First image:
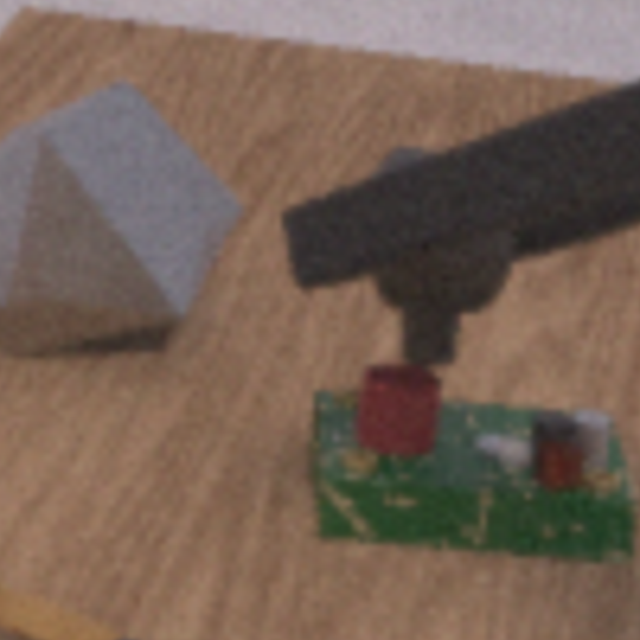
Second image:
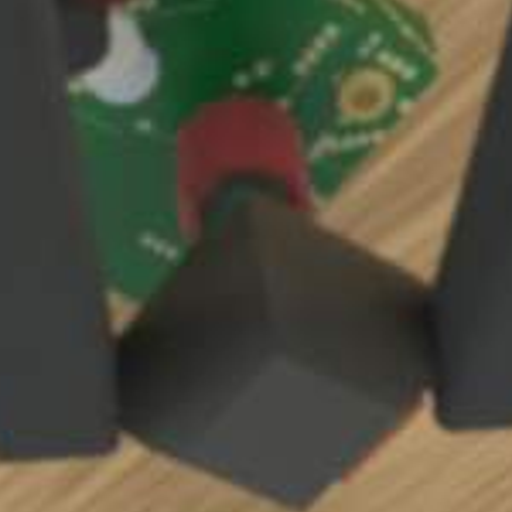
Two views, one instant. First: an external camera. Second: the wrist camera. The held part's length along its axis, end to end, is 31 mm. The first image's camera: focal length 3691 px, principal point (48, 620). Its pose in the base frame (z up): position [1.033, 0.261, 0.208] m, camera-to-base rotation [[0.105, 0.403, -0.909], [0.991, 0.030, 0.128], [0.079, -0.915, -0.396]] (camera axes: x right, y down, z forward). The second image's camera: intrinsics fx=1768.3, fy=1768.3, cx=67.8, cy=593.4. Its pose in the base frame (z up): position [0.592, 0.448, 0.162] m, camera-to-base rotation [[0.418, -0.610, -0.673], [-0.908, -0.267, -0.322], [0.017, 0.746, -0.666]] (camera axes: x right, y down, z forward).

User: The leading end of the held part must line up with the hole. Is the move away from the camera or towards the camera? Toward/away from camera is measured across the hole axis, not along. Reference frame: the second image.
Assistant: Away
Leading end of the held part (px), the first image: (427, 357)
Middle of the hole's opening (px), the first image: (402, 375)
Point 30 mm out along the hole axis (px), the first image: (426, 188)
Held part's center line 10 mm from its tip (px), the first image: (432, 295)
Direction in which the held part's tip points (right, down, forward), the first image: [-0.03, 0.91, 0.41]
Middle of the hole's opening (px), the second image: (247, 216)
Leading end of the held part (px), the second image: (242, 208)
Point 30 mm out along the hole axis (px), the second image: (277, 428)
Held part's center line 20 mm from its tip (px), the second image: (272, 349)
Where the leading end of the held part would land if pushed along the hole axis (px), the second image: (238, 181)
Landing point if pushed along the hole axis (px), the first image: (424, 383)
